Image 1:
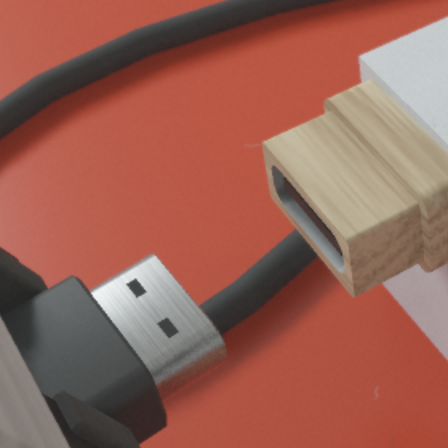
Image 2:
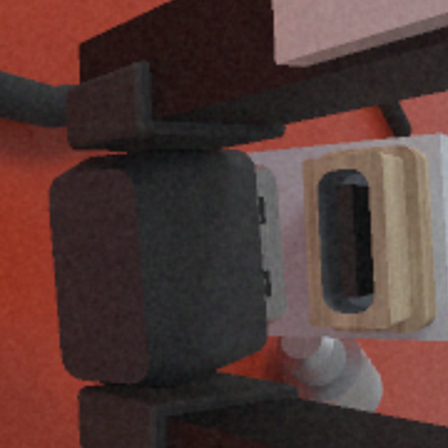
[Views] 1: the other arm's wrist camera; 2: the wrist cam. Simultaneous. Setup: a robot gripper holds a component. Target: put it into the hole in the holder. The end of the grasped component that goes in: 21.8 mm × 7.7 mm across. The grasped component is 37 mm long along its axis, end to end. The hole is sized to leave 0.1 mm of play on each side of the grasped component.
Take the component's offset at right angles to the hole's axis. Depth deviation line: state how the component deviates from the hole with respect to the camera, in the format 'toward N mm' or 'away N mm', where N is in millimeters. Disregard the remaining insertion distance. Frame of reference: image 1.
away 4.4 mm
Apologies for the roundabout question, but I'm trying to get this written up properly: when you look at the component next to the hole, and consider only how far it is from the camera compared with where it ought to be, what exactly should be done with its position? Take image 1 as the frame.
Move it closer to the camera
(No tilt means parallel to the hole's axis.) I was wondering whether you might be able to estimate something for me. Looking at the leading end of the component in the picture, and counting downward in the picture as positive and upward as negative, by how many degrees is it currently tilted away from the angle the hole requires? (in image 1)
-5°
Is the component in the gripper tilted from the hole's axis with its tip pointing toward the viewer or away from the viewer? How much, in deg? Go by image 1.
0°
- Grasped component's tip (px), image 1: (189, 304)
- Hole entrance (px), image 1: (306, 218)
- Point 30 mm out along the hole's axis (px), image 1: (121, 309)
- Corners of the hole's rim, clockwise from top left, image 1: (269, 158), (341, 243), (346, 281), (275, 195)
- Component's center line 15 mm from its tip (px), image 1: (98, 361)
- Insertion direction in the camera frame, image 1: [0.83, -0.36, 0.43]
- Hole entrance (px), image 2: (345, 241)
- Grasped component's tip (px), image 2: (256, 244)
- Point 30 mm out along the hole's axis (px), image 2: (269, 245)
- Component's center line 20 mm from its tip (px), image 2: (180, 259)
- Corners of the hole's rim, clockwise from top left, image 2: (316, 171), (367, 167), (375, 313), (323, 313)
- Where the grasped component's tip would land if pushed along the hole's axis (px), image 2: (308, 241)
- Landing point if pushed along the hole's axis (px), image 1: (310, 244)
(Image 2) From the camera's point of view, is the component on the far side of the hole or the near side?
The far side
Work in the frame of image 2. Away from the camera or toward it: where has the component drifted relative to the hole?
Away from it
